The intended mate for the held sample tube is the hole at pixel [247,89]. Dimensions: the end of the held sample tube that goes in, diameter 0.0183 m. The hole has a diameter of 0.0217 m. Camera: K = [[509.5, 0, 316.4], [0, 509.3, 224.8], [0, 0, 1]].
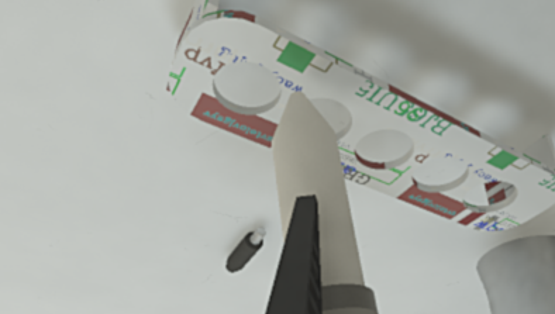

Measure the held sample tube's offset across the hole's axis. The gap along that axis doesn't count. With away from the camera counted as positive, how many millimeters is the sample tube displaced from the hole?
-8 mm
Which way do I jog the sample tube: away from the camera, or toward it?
away
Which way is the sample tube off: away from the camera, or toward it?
toward
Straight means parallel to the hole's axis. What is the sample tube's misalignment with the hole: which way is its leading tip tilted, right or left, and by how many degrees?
Left, 8.6 degrees
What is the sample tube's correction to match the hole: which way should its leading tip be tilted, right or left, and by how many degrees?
Right, 8.6 degrees
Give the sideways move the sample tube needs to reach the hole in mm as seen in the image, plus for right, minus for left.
-15 mm
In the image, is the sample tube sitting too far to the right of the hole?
Yes
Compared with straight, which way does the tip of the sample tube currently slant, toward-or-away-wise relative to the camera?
Toward the camera
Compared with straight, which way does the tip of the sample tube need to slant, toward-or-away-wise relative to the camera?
Away from the camera
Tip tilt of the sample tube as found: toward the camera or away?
As found, the tip is tilted 5.4° toward the camera.
